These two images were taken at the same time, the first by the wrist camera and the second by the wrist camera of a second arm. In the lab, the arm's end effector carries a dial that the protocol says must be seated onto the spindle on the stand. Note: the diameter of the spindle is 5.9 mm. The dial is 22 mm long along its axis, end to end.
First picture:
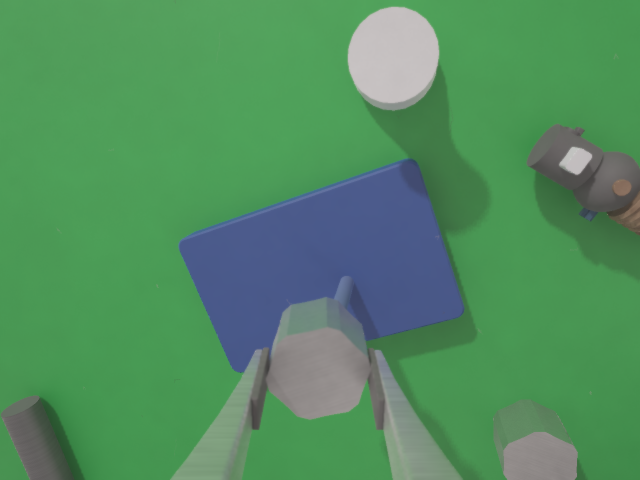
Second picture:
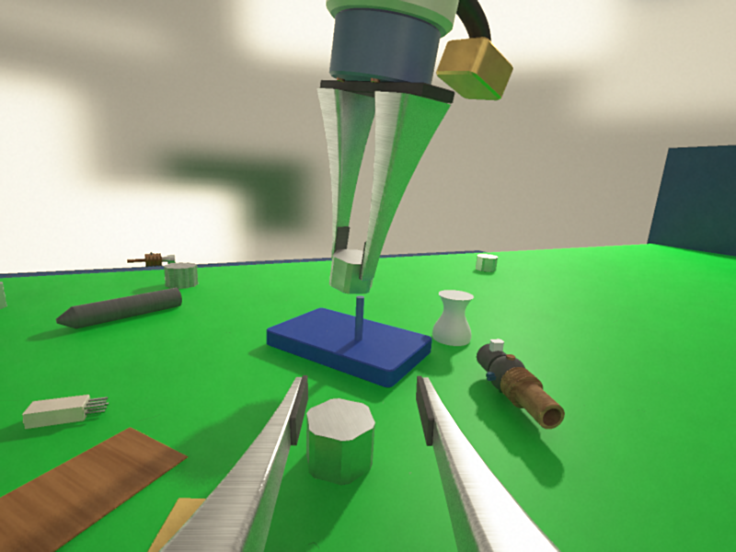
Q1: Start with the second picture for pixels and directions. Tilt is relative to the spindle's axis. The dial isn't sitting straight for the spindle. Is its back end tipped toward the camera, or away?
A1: Toward

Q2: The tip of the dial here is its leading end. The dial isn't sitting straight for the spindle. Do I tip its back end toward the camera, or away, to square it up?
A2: Away

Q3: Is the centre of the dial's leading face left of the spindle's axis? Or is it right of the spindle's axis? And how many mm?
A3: left, 7.2 mm

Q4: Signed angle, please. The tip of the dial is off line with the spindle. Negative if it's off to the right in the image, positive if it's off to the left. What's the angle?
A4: 6°

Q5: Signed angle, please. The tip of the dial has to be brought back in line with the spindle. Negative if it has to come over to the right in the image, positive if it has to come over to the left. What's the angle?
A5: -6°

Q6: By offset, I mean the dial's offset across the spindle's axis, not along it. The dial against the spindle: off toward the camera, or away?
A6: away
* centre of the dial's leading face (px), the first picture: [318, 338]
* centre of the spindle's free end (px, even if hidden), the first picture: [336, 315]
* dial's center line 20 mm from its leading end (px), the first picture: [318, 371]
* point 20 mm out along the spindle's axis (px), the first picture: [328, 343]
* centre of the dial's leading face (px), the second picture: [350, 285]
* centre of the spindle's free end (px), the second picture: [360, 297]
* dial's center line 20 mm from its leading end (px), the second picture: [354, 259]
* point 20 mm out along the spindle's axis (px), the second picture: [361, 269]
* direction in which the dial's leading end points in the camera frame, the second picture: [-0.16, 0.92, 0.36]
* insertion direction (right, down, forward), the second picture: [-0.05, 0.97, 0.24]
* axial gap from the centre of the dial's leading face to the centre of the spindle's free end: 8.0 mm
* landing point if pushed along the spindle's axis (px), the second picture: [350, 296]
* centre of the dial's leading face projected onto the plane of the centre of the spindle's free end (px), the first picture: [322, 327]

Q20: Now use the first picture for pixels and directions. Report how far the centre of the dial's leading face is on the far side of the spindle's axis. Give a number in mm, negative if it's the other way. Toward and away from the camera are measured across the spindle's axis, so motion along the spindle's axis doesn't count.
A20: 6.4

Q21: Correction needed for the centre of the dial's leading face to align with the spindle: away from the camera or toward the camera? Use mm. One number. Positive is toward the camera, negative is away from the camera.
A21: 6.4
